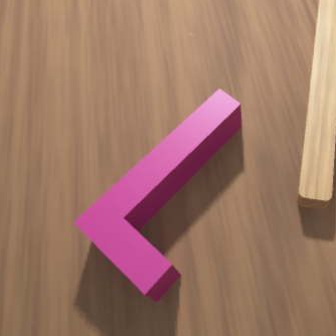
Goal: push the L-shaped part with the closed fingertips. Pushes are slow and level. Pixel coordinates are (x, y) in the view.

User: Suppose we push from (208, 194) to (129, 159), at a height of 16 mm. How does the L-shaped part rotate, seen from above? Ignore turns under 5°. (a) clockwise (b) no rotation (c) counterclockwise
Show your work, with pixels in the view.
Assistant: In the view, it goes mostly left.
The center of mass is at (162, 189).
The push's line passes above the center of mass.
Pushing left, above the center of mass, turns it counterclockwise.
Answer: c
